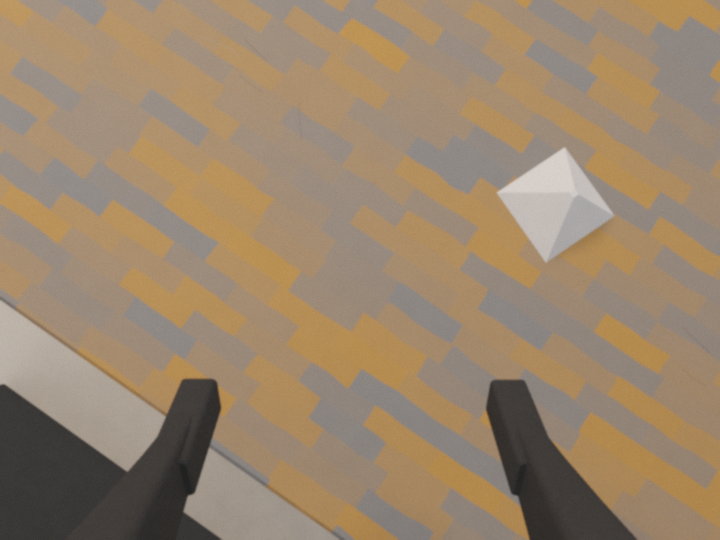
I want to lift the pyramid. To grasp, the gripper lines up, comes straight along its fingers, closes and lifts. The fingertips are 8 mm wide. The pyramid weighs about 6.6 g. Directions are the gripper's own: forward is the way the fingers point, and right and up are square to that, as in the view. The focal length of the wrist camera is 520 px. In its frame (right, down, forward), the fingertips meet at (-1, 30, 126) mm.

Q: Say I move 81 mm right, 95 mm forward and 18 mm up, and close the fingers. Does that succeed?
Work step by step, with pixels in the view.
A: Open fingertips: (480, 188) and (647, 189)
Their height above the table: 7 mm
Way in: clear.
The fingers overlap it by 12 mm from their tips.
They meet a corner or a slope.
That's too steep for friction to hold.
Answer: No.
